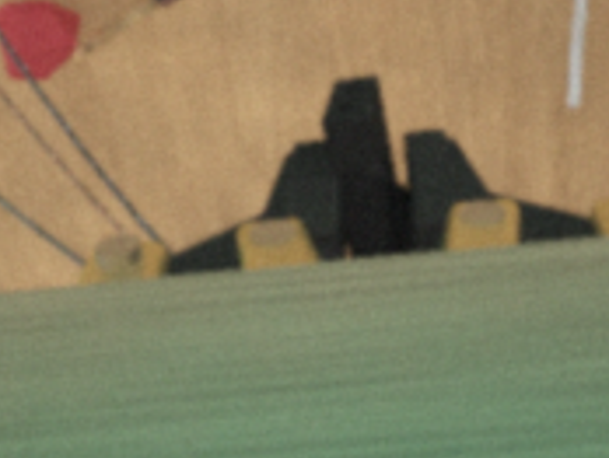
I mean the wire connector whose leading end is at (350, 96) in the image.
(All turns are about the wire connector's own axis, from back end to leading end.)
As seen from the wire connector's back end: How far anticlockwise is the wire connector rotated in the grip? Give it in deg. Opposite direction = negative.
8
